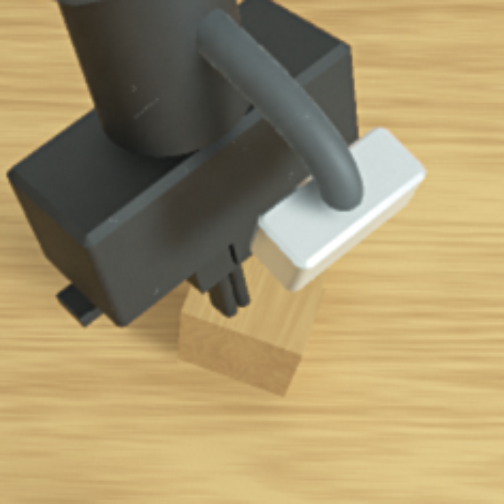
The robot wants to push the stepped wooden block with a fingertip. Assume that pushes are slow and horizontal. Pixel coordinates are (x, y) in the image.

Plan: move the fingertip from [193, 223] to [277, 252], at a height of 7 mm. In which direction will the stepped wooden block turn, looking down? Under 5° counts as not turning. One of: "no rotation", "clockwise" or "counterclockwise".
clockwise
